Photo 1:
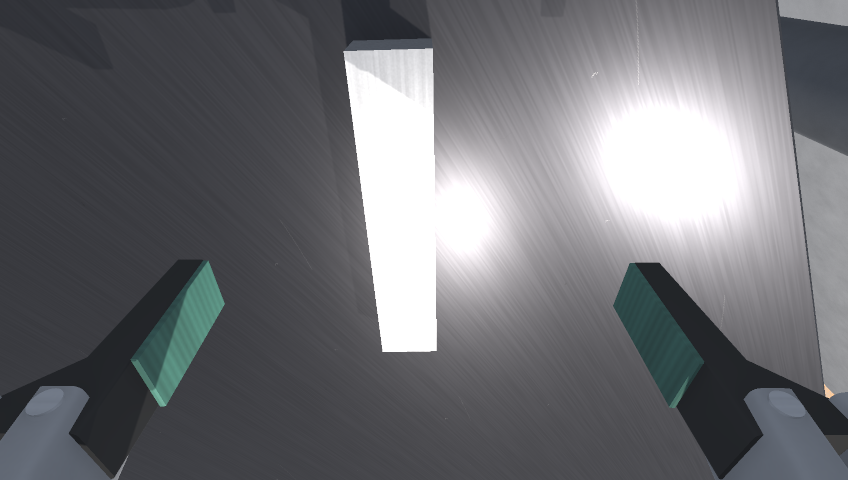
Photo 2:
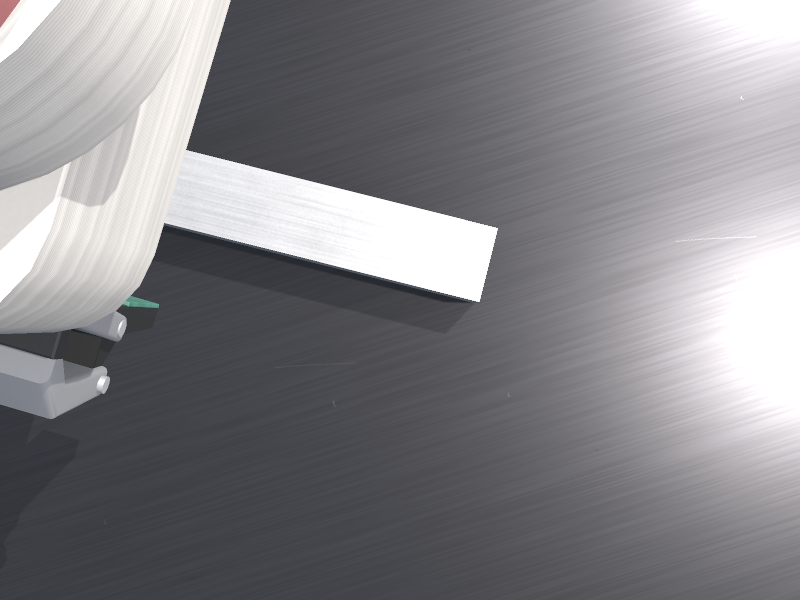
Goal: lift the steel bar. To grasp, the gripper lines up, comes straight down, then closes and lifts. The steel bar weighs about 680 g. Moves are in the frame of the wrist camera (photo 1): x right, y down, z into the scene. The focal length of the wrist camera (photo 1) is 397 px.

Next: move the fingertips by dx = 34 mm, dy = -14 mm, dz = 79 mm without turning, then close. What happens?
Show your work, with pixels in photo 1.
Open fingertips: (386, 233) and (609, 234)
Their height above the table: 12 mm
Way in: a finger hits the steel bar at (385, 256).
Answer: A finger hits the steel bar on the way in.

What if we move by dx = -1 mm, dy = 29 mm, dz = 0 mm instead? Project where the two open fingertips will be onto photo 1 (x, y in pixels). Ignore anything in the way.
(212, 401) and (615, 402)

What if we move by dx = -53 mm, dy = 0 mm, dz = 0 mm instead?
(1, 282) and (406, 284)

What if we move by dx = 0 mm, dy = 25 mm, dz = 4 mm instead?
(225, 377) and (612, 378)

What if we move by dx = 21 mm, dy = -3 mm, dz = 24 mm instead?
(327, 264) and (651, 266)
